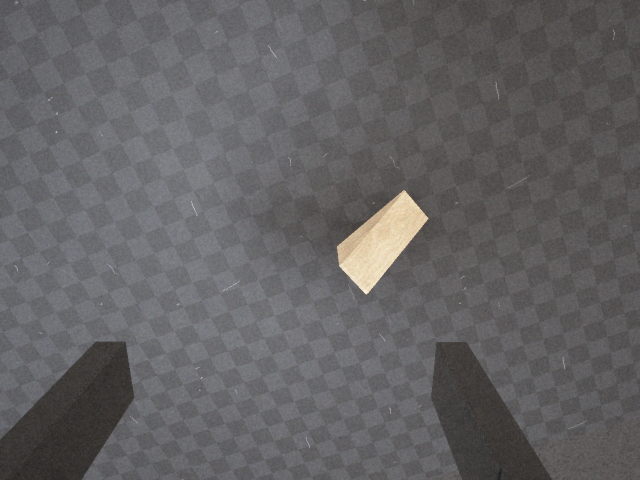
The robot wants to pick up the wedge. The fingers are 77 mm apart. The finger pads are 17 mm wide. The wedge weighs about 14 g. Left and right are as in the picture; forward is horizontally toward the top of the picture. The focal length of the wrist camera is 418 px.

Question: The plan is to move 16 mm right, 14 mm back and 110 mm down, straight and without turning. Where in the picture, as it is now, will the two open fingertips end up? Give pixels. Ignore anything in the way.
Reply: [258, 265] and [408, 265]

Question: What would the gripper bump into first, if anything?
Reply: Nothing
